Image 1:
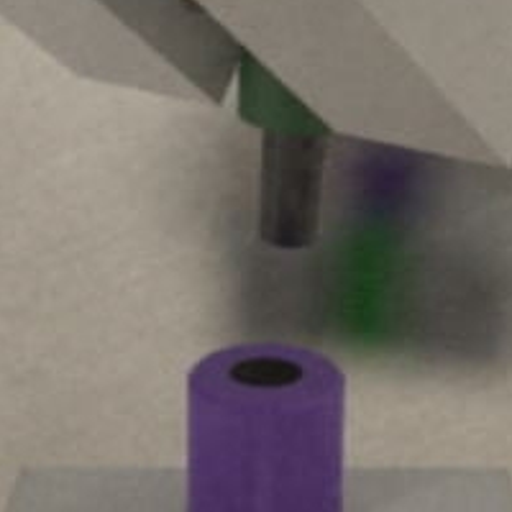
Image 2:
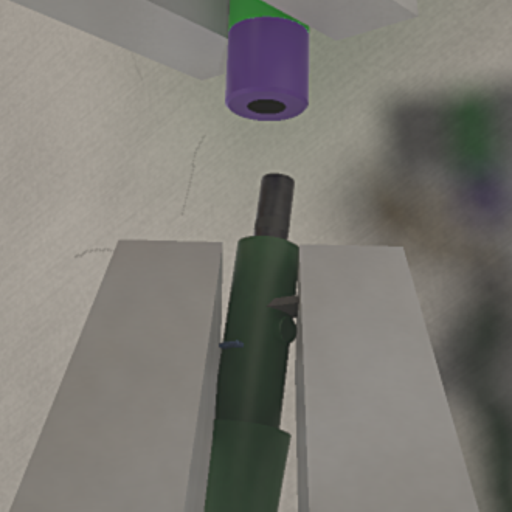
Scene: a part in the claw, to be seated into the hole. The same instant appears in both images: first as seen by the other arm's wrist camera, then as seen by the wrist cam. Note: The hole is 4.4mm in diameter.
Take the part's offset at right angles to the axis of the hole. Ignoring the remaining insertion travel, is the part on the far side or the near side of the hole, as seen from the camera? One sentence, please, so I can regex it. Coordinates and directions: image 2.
It is on the far side.
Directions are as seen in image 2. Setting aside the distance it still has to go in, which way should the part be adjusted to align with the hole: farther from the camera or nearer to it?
Nearer
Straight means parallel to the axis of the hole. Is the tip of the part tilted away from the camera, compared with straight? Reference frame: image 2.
Yes
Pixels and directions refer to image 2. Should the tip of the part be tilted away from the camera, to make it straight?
No
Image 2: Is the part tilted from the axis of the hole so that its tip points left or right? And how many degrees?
right, 6°
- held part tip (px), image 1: (288, 235)
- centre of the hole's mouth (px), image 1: (266, 372)
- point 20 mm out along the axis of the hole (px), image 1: (269, 40)
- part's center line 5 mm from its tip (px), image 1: (293, 158)
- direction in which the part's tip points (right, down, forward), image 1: [-0.06, 0.91, 0.41]
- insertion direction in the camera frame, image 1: [-0.01, 0.95, 0.31]
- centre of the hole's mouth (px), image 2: (266, 106)
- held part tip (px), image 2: (278, 179)
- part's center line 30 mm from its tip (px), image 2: (240, 461)
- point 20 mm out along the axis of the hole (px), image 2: (260, 285)
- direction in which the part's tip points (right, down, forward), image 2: [0.12, -0.86, 0.49]
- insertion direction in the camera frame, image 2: [0.02, -0.90, 0.44]
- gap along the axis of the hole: 7 mm
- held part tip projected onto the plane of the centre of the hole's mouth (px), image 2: (279, 121)
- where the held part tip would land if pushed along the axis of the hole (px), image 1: (286, 343)
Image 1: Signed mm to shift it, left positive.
1 mm
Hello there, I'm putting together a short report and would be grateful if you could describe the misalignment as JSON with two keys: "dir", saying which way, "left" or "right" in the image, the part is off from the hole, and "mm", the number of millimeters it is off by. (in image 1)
{"dir": "right", "mm": 1}
